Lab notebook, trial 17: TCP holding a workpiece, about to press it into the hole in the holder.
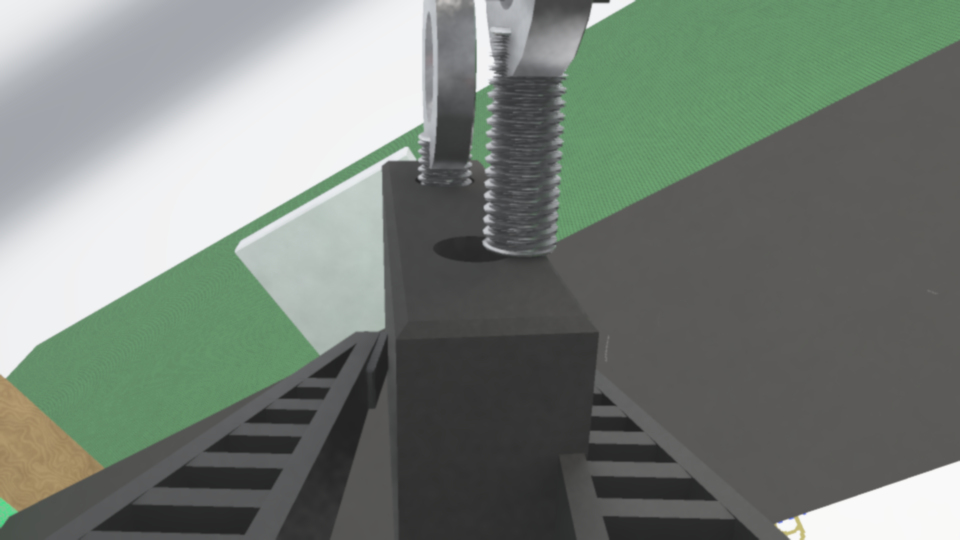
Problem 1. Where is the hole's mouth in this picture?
[474, 248]

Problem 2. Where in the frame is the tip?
[519, 246]

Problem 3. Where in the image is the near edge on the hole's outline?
[472, 262]

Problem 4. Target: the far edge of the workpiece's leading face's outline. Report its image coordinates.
[518, 236]

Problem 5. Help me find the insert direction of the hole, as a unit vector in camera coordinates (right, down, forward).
[-0.02, 0.94, 0.35]

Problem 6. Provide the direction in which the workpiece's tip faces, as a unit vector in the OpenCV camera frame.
[-0.02, 0.94, 0.35]

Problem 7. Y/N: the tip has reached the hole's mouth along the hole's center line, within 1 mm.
yes

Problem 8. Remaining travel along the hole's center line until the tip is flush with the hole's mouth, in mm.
0.4 mm

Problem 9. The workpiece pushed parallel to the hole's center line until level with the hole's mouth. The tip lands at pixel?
[519, 249]

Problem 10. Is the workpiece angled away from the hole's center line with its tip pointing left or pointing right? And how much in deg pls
0°

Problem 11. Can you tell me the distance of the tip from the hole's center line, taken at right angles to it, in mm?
6.0
